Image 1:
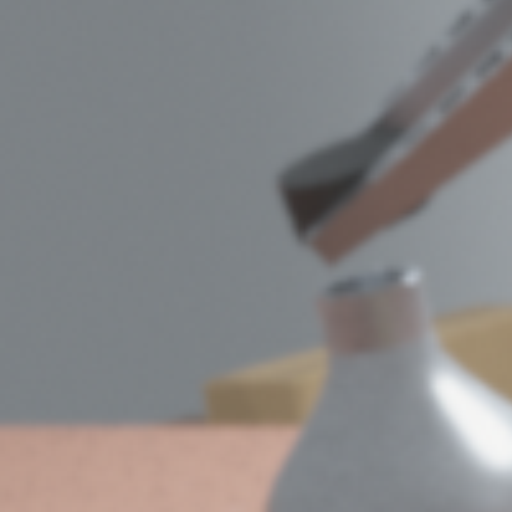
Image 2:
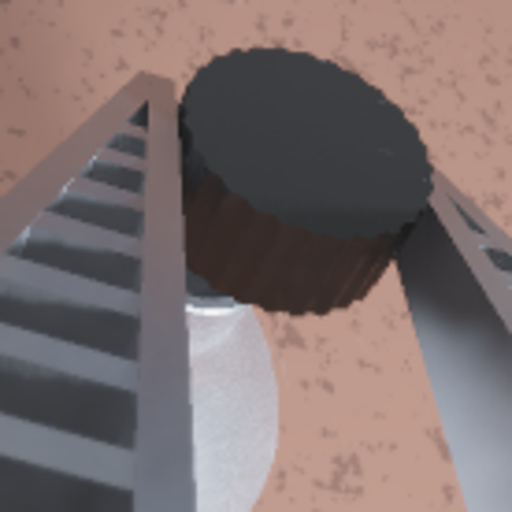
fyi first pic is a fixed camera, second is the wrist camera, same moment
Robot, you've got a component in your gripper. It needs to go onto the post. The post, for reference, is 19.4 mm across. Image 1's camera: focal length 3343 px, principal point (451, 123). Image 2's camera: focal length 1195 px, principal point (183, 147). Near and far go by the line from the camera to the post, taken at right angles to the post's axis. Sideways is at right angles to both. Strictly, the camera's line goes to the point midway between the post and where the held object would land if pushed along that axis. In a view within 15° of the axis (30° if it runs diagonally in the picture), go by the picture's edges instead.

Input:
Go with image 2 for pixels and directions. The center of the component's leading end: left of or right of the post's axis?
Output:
Right
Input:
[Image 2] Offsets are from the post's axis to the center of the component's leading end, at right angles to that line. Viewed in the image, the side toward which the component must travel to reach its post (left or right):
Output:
Left
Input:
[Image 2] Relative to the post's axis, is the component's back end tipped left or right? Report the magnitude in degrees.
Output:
7.7 degrees left
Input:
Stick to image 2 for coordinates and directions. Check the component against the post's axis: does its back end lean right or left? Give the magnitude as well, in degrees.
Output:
7.7 degrees left
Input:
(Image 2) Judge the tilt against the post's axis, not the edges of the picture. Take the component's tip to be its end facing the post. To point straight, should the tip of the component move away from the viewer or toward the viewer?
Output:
away
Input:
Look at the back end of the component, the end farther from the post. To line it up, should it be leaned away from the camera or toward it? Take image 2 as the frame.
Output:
Toward it
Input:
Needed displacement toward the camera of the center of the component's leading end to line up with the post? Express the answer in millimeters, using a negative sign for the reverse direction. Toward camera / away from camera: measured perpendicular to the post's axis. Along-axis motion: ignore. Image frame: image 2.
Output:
-1
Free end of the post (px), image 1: (366, 281)
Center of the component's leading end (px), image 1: (365, 217)
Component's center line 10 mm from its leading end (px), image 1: (347, 166)
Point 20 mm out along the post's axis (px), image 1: (344, 173)
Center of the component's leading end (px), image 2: (269, 215)
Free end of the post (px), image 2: (197, 234)
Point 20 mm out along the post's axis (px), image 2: (271, 132)
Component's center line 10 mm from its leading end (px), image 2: (303, 148)
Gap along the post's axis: 11 mm
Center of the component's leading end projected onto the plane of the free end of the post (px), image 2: (229, 265)
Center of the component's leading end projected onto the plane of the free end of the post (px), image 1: (377, 274)
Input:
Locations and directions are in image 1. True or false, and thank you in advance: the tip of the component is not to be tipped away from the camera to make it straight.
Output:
True
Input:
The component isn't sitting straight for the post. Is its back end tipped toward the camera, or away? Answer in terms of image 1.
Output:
Toward
